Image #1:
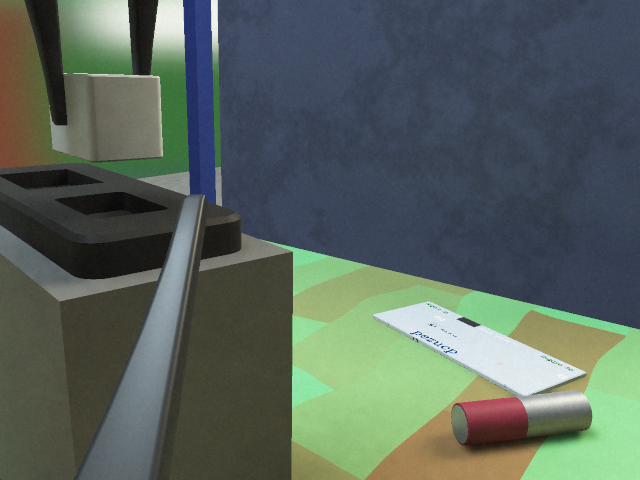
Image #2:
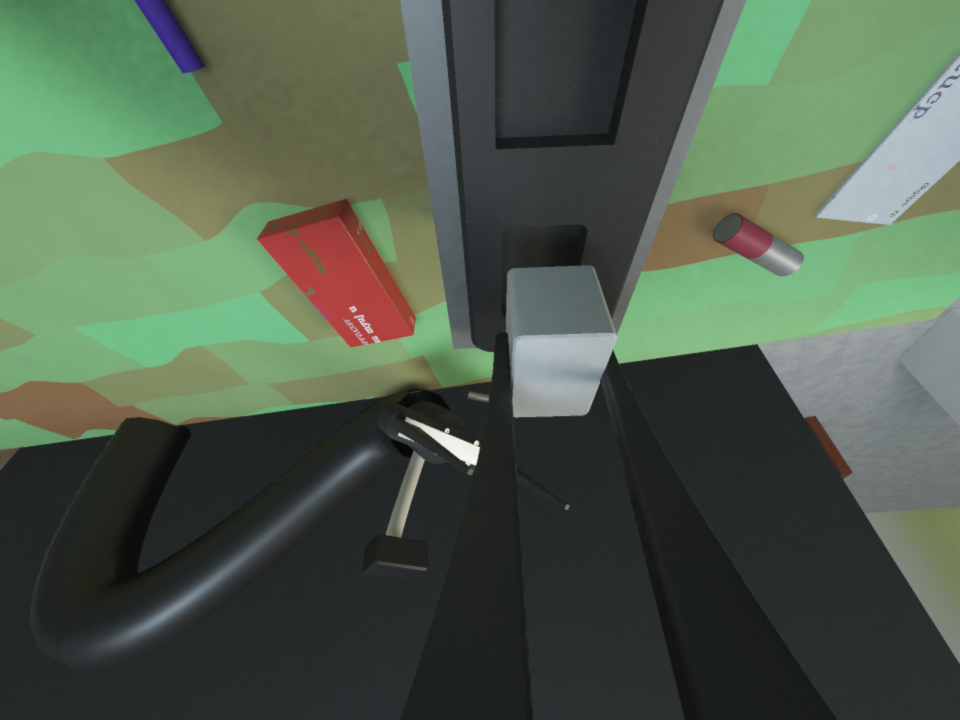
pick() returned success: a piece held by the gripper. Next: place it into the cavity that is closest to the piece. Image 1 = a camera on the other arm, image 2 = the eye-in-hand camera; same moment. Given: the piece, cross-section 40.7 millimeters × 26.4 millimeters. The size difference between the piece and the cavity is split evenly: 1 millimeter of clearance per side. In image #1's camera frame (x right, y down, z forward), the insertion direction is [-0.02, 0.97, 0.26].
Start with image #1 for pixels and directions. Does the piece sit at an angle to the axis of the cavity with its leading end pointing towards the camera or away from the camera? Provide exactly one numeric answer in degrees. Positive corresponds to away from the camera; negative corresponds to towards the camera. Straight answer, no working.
0
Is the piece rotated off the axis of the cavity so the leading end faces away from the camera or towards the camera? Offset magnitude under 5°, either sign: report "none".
none
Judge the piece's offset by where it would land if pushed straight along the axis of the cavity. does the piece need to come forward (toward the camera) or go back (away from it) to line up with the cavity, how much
back, 1 mm
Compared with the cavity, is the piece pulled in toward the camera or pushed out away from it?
Pulled in
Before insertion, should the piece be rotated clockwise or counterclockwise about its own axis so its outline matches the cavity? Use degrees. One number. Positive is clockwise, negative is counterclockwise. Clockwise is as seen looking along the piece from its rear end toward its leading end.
0
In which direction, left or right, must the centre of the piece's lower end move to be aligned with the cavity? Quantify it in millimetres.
0 mm
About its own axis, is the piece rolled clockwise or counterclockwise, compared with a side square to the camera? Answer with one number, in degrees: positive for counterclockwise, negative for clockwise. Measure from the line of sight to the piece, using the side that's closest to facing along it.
+22
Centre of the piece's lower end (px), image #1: x=106, y=154
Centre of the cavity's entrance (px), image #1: x=110, y=203
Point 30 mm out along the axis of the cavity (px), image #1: x=104, y=123
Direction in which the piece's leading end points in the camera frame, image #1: [-0.03, 0.97, 0.25]
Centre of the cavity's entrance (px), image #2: x=539, y=278
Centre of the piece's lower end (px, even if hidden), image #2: x=544, y=314
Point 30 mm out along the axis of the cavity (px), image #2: x=549, y=337
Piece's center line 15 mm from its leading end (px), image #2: x=550, y=348
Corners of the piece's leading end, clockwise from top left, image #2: x=509, y=268, x=593, y=265, x=571, y=350, x=506, y=352
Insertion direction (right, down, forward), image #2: [0.00, -0.79, 0.62]
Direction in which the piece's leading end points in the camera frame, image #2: [-0.01, -0.78, 0.62]
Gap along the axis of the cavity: 19 mm
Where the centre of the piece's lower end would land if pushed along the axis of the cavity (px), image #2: x=538, y=279
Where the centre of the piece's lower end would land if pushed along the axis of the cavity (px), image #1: x=110, y=204
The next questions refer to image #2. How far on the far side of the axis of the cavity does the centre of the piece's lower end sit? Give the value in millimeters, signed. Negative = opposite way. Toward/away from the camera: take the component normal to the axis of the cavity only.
+1
